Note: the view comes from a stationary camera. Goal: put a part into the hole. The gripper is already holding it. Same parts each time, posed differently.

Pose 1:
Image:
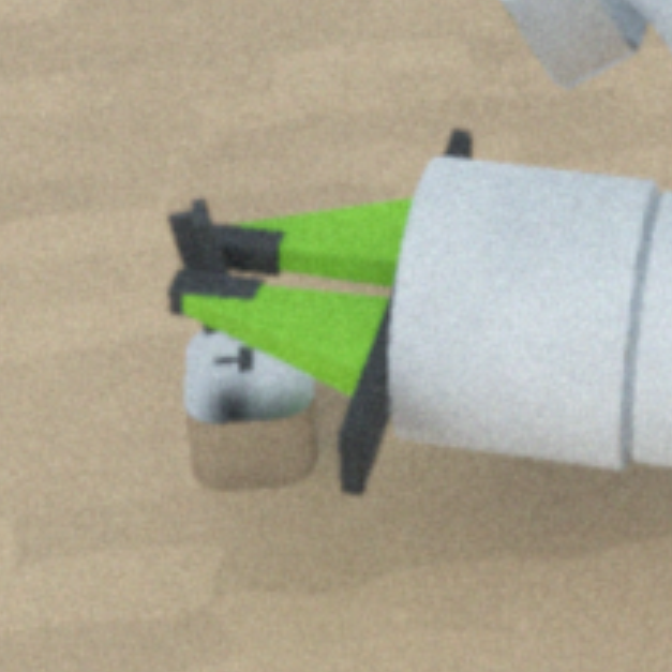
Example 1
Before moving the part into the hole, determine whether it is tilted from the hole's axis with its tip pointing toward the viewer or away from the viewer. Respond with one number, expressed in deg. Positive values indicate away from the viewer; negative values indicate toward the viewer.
3
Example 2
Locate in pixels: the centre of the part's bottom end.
(223, 329)
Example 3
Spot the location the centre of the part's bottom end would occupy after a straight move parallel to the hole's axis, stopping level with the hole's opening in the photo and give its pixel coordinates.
(225, 359)

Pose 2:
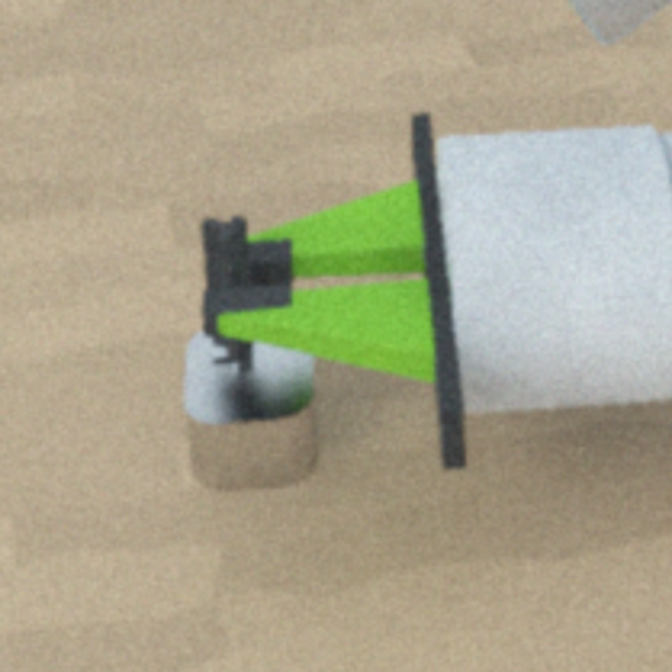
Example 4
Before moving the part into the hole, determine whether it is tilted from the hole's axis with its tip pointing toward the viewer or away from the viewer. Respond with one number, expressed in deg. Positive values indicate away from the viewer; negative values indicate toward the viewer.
0
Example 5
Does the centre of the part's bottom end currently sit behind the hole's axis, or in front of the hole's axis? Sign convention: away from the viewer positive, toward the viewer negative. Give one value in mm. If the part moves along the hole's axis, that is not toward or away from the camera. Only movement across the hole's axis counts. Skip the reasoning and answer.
-1.7
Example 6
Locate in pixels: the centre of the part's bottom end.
(231, 347)
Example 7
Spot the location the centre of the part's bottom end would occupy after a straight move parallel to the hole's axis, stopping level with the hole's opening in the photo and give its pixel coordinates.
(232, 362)

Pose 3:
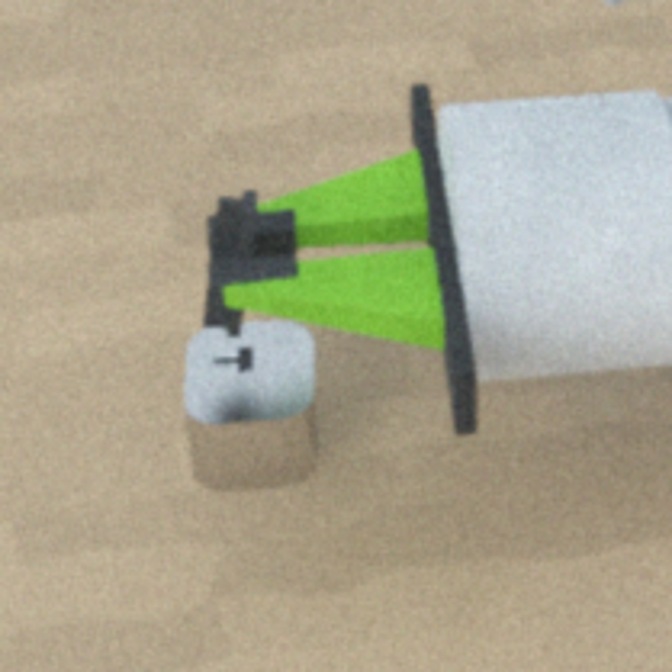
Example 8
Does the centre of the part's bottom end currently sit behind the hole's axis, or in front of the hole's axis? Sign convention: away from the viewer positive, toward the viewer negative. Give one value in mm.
-2.2
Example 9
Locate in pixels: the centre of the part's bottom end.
(221, 326)
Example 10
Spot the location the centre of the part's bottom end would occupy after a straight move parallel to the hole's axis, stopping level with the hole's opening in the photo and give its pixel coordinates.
(224, 364)

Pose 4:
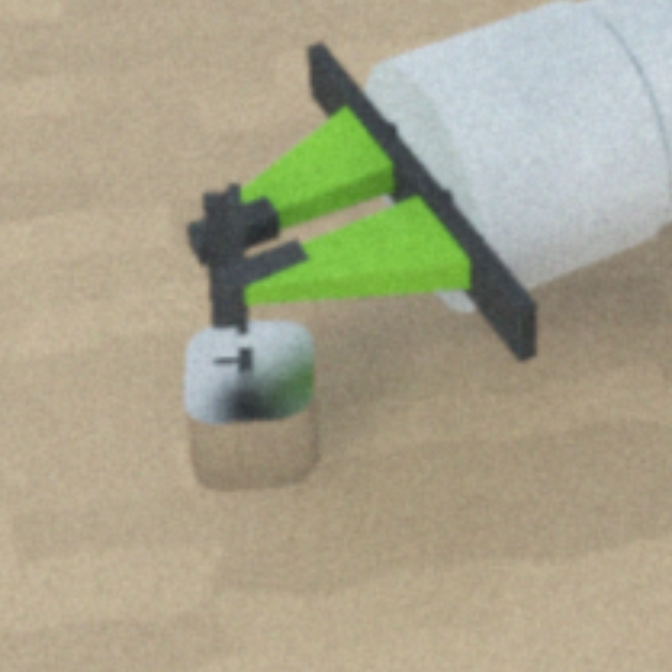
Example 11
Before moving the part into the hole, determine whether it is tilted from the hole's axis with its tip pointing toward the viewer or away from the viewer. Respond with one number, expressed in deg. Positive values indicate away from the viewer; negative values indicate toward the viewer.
-5
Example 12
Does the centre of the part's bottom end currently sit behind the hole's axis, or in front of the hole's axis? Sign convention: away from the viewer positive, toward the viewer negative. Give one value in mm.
1.5
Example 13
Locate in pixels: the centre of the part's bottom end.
(230, 326)
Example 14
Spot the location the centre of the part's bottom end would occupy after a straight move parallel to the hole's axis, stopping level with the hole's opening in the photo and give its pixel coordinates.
(233, 355)

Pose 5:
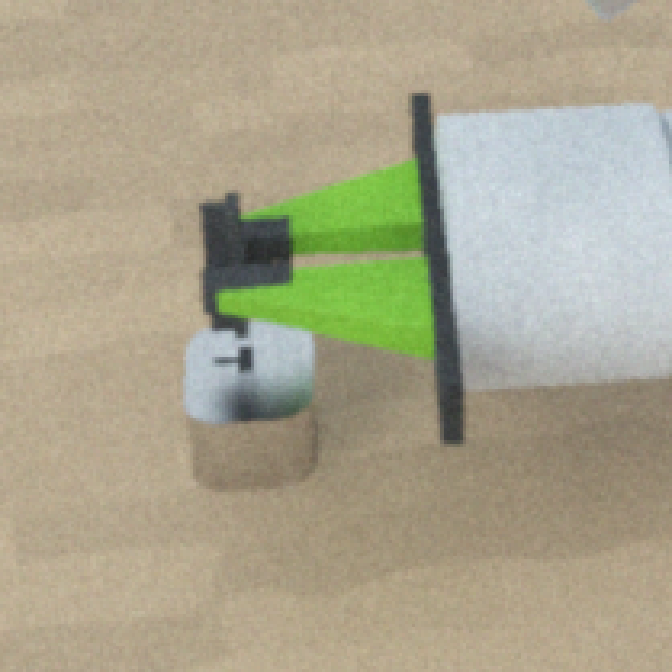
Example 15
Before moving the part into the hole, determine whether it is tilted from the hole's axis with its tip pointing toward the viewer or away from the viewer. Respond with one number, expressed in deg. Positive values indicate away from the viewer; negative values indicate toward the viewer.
0
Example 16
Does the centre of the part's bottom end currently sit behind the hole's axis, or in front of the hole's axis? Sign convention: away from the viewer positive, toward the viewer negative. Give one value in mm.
0.0
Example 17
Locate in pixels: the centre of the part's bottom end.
(230, 329)
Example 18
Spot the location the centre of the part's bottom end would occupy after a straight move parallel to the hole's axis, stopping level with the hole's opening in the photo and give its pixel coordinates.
(233, 358)

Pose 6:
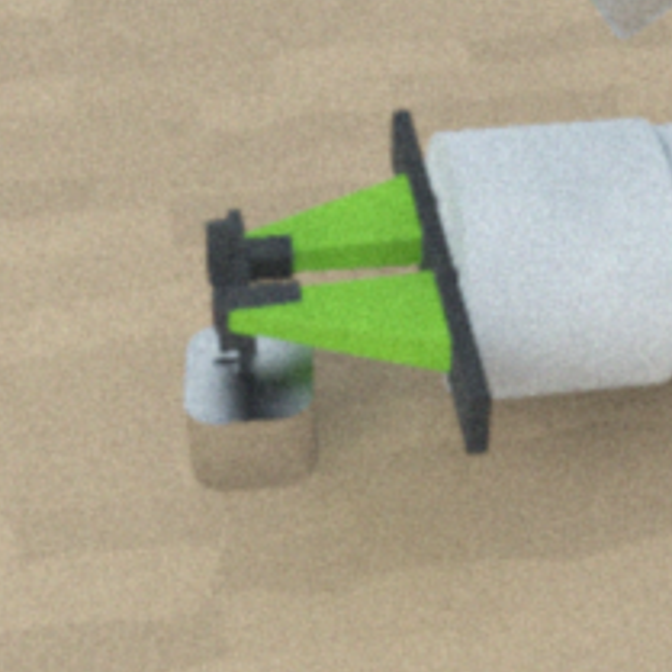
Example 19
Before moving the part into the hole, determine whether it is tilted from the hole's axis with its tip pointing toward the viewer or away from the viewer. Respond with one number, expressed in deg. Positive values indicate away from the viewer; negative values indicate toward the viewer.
-3
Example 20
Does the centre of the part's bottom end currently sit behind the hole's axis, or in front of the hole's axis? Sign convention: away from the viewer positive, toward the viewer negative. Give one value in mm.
0.3
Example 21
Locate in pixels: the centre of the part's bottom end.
(237, 349)
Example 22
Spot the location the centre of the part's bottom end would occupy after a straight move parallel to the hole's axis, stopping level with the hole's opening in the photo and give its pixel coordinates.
(238, 357)

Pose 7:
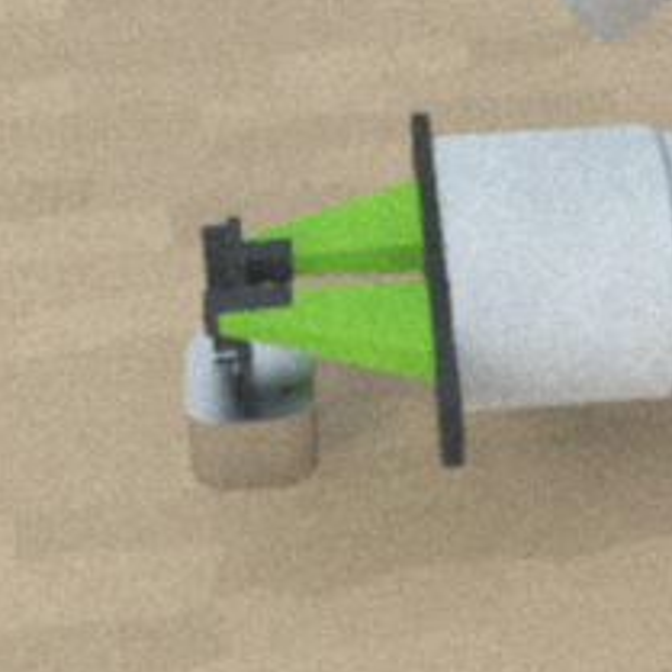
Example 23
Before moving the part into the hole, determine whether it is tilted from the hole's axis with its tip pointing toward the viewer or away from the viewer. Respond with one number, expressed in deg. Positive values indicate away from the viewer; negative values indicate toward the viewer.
0
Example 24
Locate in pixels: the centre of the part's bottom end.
(232, 350)
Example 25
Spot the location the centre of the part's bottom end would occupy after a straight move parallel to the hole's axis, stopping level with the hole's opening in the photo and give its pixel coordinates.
(232, 358)

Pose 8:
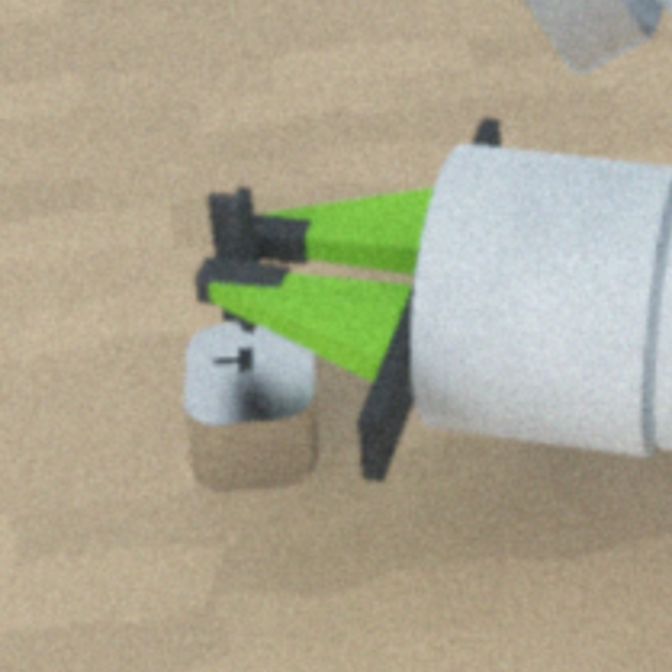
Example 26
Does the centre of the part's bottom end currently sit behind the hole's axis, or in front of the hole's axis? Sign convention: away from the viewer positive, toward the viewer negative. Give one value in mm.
2.8
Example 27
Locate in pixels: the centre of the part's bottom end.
(242, 321)
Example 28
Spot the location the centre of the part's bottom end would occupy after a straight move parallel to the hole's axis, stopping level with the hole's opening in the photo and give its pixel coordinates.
(244, 350)
